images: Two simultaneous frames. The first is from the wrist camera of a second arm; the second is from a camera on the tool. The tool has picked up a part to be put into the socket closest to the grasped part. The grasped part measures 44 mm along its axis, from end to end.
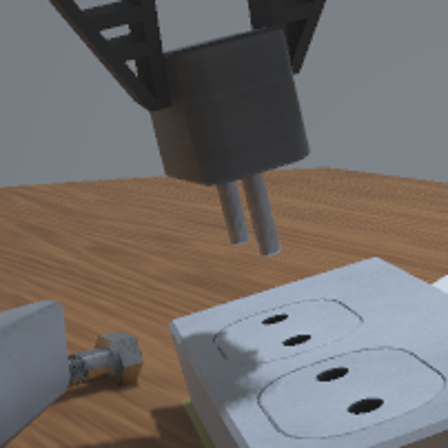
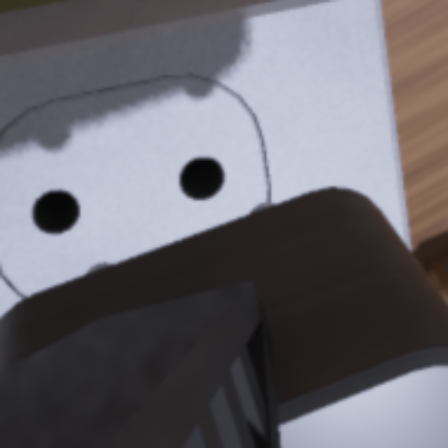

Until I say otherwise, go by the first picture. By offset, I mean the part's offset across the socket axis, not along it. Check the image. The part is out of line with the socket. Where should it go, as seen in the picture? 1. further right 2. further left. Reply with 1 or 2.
1
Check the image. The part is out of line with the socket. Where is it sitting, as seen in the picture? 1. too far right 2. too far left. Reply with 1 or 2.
2
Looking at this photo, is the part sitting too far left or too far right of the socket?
It's sitting too far left.
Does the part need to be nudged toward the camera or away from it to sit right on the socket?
Toward it
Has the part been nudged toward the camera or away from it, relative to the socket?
Away from it
